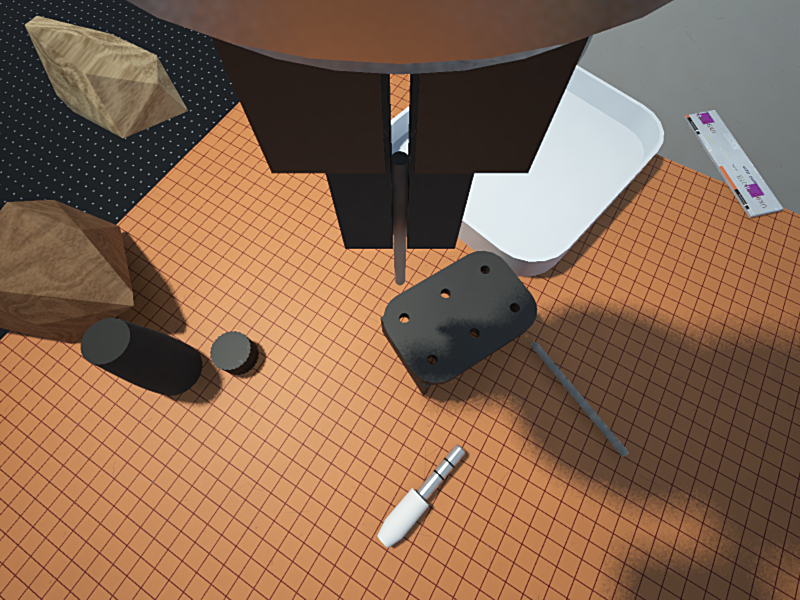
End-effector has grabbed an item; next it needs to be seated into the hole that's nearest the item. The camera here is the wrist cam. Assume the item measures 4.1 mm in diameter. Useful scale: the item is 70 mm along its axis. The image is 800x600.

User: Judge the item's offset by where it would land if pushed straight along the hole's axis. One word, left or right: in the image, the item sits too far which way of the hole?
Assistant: left
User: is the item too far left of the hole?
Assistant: yes
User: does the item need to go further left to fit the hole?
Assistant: no
